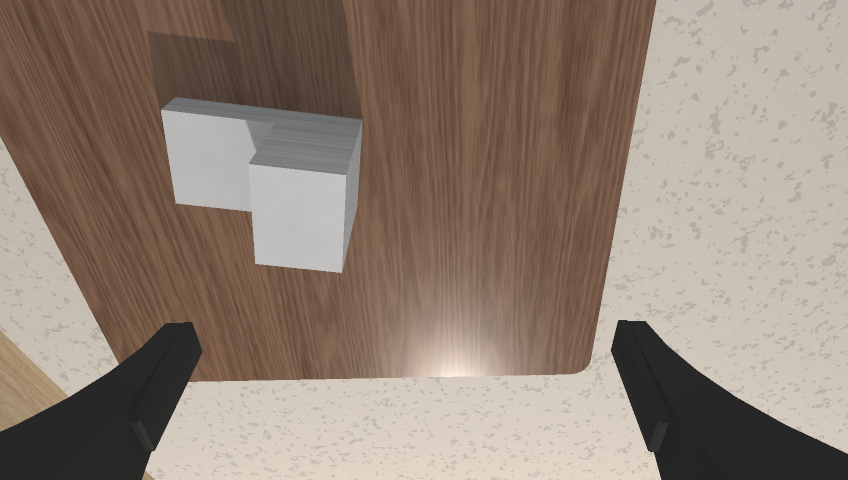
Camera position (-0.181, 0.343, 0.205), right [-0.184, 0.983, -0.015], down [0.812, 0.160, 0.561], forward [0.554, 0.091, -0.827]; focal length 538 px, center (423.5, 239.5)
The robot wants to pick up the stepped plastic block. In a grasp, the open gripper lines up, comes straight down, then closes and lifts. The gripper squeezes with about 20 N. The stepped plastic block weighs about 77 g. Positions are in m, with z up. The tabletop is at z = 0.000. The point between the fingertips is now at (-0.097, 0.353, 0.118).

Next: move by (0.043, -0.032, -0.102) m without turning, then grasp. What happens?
It's held firmly, and lifts cleanly.

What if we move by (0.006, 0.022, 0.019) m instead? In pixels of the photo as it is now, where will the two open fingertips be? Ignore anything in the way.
(275, 437) and (732, 437)

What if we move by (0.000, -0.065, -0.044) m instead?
(18, 190) and (345, 187)
